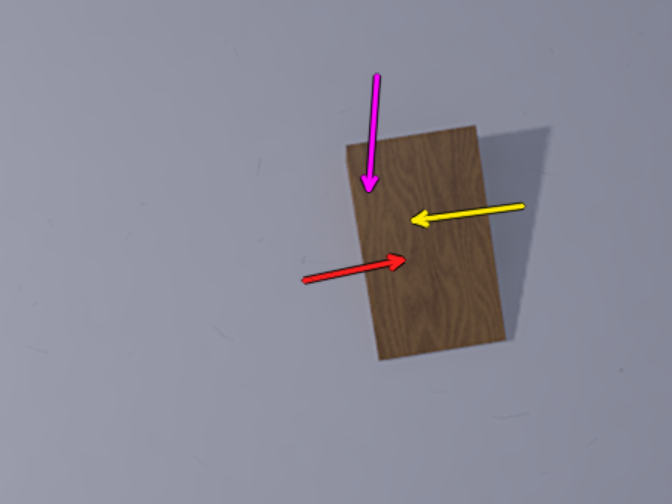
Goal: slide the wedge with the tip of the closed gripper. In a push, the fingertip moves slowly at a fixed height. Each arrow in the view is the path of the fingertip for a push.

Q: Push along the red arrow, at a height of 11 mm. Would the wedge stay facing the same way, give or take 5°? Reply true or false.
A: false
